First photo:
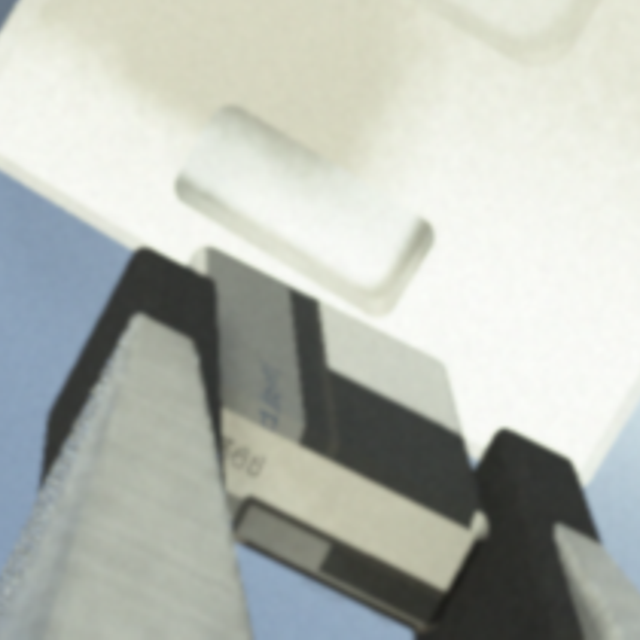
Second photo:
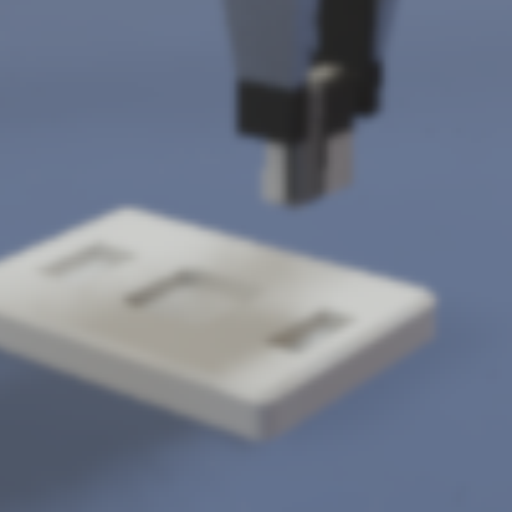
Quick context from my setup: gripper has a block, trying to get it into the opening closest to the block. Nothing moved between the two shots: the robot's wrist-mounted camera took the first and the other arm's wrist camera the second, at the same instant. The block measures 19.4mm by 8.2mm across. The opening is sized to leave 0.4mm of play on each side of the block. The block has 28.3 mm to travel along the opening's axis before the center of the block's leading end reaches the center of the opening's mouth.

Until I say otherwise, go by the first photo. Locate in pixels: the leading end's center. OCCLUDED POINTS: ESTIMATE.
[298, 349]
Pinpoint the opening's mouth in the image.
[304, 211]
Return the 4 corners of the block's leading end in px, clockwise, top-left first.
[205, 250], [435, 366], [391, 447], [161, 333]
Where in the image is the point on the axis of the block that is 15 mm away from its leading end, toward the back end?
[310, 453]
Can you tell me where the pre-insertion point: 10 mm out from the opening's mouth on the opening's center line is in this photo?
[304, 255]
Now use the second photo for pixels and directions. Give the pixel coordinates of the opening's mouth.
[311, 330]
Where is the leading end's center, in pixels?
[308, 194]
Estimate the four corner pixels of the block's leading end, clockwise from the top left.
[268, 202], [320, 181], [348, 187], [296, 209]
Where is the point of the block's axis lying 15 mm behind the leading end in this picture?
[311, 118]
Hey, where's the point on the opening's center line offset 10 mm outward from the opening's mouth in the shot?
[310, 283]
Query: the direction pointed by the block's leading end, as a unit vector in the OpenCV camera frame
[-0.04, 0.94, 0.33]
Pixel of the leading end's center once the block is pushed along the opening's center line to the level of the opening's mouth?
[311, 331]
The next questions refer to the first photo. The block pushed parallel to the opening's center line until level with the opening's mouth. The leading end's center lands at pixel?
[300, 211]
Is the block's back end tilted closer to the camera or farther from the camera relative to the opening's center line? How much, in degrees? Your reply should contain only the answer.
2 degrees farther
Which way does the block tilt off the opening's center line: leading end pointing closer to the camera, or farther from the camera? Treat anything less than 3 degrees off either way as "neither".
neither
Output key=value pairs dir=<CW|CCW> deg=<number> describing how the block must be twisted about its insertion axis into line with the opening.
dir=CW deg=3
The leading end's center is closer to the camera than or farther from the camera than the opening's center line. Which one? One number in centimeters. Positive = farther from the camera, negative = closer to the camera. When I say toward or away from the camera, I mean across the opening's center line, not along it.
0.00
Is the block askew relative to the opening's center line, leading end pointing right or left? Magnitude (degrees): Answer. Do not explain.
3 degrees left
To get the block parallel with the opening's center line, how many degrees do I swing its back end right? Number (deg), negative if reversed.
-3
